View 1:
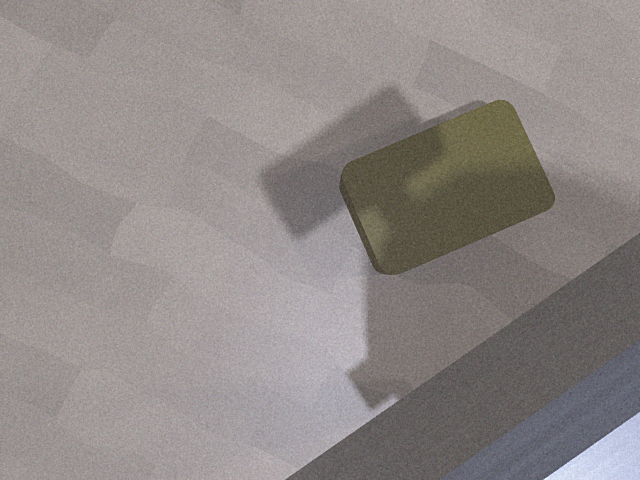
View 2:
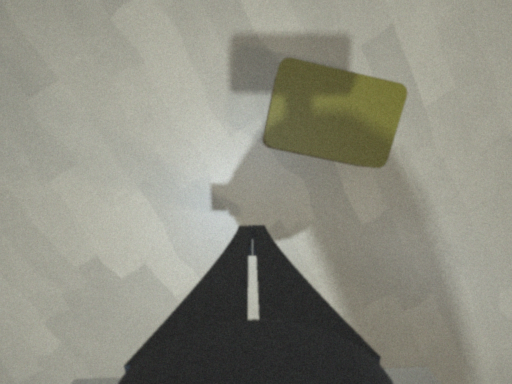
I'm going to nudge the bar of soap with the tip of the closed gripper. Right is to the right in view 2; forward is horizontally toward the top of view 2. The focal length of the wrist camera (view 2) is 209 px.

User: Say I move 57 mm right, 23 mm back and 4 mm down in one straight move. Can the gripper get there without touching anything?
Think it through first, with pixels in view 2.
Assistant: Path of the gripper's tip: (251, 228) to (326, 255)
Height above the table: 15 mm to 11 mm
Nothing is in the way.
Answer: Yes.

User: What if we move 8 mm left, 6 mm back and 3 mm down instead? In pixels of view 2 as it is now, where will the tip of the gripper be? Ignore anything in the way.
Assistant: (241, 235)

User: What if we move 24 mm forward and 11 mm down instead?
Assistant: (251, 192)
